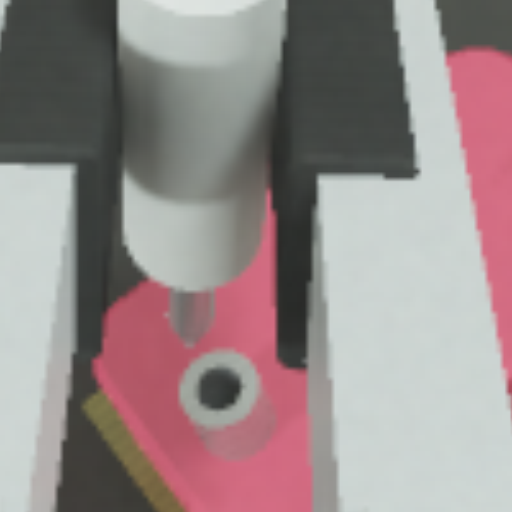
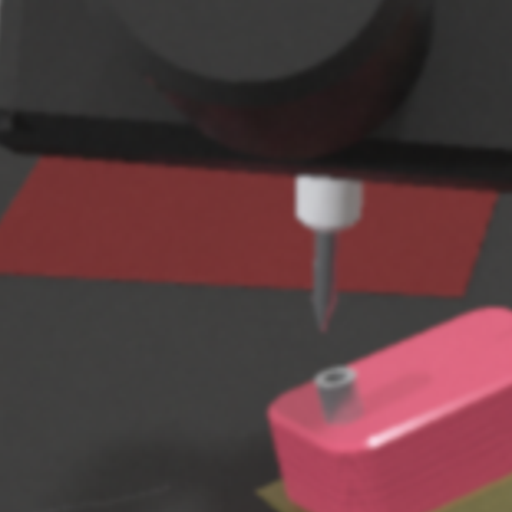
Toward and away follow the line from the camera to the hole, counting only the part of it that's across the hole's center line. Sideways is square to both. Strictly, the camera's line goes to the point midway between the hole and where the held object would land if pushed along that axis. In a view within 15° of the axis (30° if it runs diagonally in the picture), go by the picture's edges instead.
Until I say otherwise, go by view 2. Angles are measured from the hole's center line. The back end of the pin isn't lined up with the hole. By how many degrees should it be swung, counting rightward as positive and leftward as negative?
-14°
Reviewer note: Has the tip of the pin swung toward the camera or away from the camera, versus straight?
The tip has swung 3° away from the camera.
